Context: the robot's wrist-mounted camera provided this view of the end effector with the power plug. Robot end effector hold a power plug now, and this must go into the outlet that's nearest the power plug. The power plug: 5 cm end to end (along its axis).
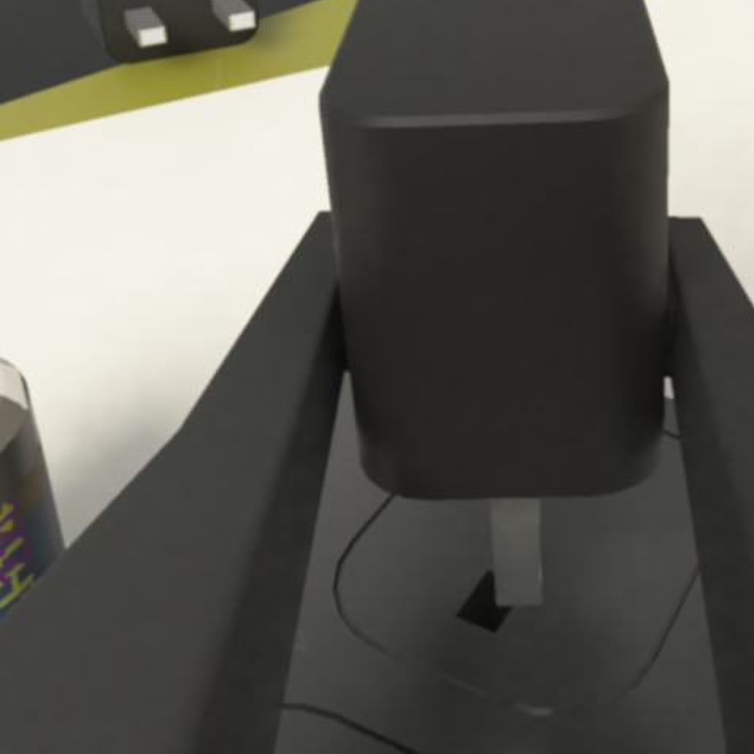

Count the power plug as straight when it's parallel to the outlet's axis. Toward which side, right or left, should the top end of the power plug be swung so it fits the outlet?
right

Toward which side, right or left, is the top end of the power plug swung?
left

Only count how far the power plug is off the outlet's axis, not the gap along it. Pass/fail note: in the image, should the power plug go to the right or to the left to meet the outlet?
To the right

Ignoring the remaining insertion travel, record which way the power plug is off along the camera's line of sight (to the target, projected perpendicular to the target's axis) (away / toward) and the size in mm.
Toward, 6 mm

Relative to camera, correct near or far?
Far

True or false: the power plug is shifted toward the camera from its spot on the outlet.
True

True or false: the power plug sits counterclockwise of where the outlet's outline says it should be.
True.

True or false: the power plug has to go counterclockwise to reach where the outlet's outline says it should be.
False.
